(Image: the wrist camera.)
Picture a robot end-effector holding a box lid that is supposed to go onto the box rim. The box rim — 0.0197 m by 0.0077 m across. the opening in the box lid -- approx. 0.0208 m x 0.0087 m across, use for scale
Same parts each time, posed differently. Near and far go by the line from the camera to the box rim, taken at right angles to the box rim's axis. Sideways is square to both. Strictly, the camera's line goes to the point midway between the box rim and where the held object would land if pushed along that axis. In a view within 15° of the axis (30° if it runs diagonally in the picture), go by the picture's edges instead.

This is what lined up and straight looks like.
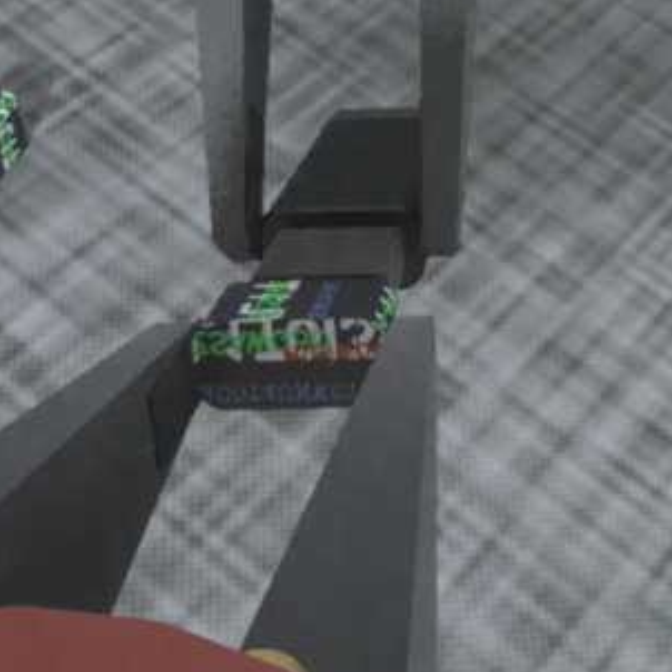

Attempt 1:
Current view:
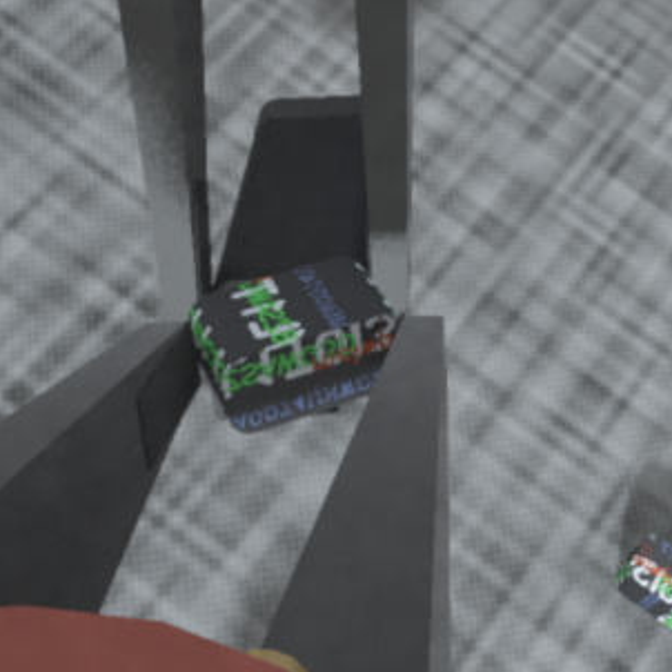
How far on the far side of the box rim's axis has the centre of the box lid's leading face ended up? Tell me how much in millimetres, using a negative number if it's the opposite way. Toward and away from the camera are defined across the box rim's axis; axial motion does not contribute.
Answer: -20
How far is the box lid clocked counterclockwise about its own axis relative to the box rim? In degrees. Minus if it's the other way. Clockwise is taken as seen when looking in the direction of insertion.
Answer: 0
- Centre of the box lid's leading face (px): [279, 310]

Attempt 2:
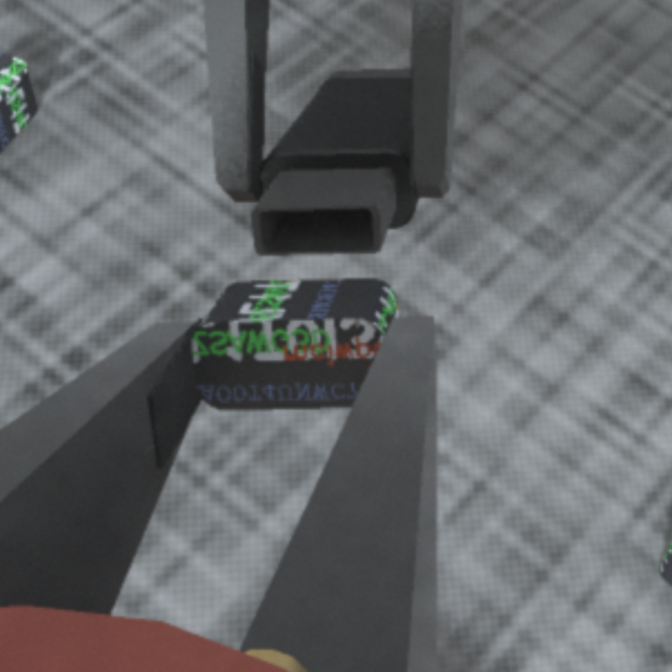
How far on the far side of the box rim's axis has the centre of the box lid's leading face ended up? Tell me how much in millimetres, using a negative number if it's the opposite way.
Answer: 3
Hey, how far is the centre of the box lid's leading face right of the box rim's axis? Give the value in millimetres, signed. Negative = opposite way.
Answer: 5
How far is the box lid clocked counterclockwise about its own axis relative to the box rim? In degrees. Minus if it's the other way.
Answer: 0
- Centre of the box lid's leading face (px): [310, 320]

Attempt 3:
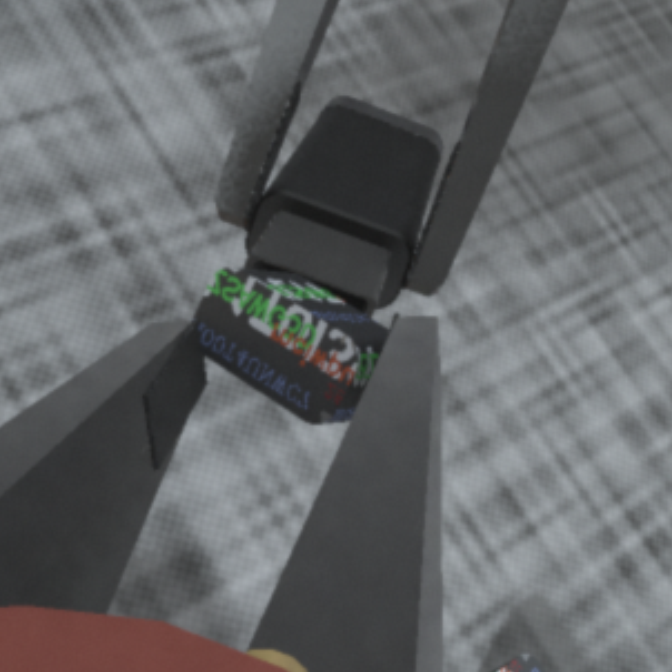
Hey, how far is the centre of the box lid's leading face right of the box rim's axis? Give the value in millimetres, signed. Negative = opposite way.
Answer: 6
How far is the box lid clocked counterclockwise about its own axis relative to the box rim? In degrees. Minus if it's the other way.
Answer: -2
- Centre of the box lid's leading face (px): [333, 345]
